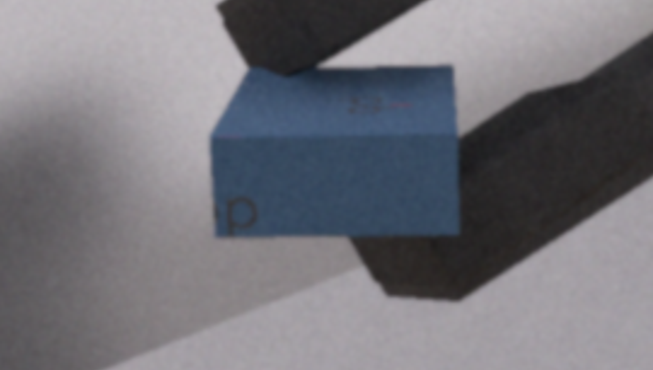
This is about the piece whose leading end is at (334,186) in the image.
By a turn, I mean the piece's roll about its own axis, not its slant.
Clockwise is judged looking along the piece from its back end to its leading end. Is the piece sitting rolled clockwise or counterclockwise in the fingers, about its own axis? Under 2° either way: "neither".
Counterclockwise
